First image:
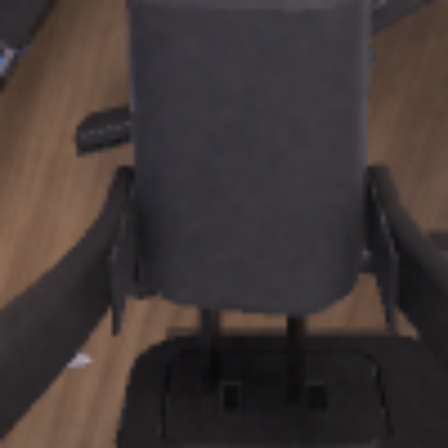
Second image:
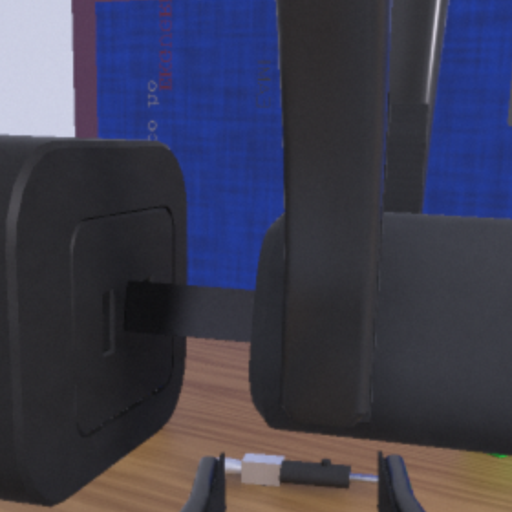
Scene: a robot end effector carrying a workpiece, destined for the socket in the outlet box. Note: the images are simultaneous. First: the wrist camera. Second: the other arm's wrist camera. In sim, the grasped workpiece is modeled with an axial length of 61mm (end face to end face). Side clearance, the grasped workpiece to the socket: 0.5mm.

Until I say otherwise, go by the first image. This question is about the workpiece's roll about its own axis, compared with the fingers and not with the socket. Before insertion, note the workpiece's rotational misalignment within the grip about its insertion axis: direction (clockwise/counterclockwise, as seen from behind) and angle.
Clockwise, 13°
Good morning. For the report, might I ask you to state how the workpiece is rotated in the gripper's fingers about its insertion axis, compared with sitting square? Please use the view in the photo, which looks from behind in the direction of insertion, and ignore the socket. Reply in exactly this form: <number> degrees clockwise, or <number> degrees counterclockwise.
13 degrees clockwise
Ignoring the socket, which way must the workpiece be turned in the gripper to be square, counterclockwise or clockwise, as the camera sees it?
It must be turned counterclockwise in the gripper.
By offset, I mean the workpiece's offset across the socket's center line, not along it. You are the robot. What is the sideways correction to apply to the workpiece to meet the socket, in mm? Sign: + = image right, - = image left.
+3 mm
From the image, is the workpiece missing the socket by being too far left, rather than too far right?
Yes
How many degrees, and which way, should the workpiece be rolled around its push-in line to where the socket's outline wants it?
13° counterclockwise.
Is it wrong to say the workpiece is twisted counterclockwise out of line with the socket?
Yes
